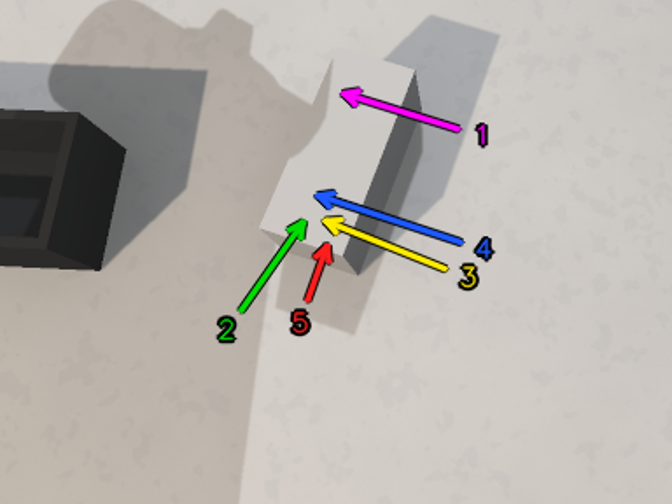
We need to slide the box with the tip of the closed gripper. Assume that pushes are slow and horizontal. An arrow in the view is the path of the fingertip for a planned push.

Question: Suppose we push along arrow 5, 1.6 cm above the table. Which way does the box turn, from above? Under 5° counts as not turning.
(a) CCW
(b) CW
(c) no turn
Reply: c
